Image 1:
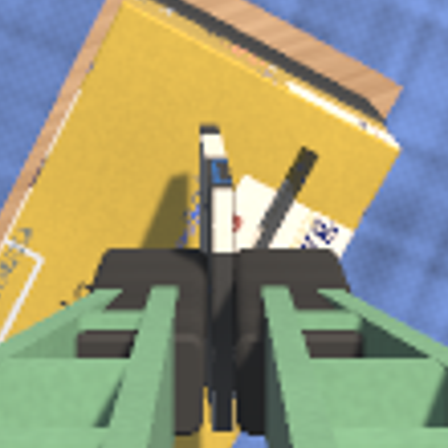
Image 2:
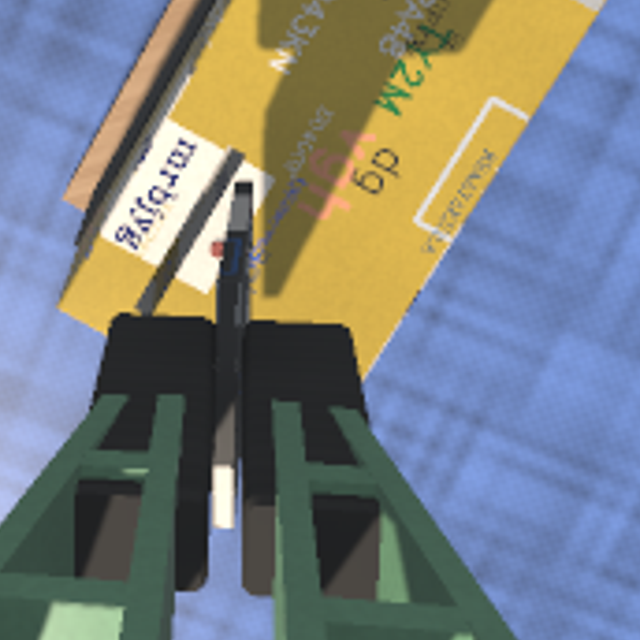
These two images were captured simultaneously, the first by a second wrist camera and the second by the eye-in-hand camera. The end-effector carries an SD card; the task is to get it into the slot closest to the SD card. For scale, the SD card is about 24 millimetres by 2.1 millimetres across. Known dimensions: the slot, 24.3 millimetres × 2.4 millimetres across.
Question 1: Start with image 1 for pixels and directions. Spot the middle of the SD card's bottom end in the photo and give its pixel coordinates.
[208, 226]
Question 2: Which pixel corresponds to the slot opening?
[263, 237]
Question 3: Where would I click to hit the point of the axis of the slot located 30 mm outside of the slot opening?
[270, 306]
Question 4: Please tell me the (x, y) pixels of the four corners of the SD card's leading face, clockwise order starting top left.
[199, 124], [217, 124], [217, 323], [200, 324]
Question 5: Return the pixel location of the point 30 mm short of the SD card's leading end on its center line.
[221, 306]
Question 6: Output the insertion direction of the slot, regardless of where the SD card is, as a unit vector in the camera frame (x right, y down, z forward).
[0.01, -0.27, 0.96]
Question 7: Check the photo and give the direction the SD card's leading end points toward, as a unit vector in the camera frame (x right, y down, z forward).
[-0.05, -0.30, 0.95]
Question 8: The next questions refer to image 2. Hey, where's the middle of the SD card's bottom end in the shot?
[242, 279]
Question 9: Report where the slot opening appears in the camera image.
[189, 233]
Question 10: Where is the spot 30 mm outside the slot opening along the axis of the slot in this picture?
[178, 342]
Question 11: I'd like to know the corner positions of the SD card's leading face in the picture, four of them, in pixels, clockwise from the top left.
[235, 179], [253, 180], [248, 377], [231, 376]
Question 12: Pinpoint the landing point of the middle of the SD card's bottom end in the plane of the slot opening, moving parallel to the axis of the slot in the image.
[241, 258]
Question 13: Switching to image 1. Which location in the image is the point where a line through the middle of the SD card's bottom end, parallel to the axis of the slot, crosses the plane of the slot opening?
[209, 214]
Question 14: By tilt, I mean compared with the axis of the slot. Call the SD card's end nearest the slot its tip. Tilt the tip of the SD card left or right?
Right
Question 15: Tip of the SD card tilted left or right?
Left
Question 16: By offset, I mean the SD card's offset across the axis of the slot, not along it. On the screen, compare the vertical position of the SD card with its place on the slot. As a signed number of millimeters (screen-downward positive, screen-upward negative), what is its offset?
-3 mm
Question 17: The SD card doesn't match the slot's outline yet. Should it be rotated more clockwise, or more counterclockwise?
It should be rotated more clockwise.
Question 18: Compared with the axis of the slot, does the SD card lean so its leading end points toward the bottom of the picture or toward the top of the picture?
up
